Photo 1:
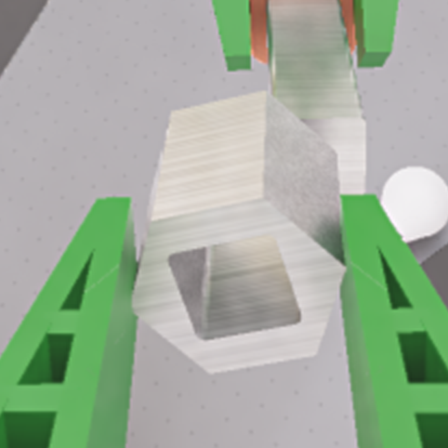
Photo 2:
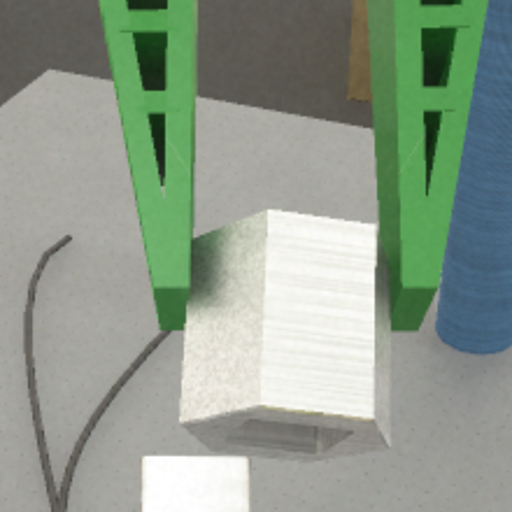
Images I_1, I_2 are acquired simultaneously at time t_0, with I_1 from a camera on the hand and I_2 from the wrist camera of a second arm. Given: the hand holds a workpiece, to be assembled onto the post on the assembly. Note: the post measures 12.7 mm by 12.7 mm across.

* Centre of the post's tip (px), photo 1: (319, 157)
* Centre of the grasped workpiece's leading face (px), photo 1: (242, 170)
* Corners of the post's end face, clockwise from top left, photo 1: (273, 119), (365, 117), (365, 195), (275, 196)
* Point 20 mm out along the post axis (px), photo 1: (331, 250)
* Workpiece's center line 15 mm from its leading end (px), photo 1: (238, 239)
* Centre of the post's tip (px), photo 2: (196, 469)
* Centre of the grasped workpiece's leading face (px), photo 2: (286, 437)
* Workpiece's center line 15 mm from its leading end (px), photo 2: (290, 321)
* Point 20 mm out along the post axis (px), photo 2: (198, 314)
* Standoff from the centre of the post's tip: 4 mm
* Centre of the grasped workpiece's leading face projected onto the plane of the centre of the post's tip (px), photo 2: (286, 469)
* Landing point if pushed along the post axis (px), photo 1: (242, 154)
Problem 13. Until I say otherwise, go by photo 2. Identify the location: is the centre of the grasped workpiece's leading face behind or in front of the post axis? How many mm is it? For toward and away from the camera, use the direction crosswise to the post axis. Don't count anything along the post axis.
1 mm in front
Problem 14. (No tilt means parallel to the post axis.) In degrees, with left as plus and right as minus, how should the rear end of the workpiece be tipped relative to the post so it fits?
+2°
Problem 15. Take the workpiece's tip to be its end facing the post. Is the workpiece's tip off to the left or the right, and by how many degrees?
The left, 2°
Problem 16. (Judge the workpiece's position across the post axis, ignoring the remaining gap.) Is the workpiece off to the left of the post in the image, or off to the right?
It's off to the right.
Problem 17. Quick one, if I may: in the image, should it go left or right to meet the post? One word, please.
left
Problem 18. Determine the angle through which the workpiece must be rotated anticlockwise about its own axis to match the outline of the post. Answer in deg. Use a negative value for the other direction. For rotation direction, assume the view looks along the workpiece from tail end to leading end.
-14
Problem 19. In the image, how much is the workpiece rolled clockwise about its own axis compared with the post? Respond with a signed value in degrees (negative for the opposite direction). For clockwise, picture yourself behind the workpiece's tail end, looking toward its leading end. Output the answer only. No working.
-14
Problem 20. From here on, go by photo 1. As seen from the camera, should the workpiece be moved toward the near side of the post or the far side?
far
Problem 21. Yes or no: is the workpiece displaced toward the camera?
Yes
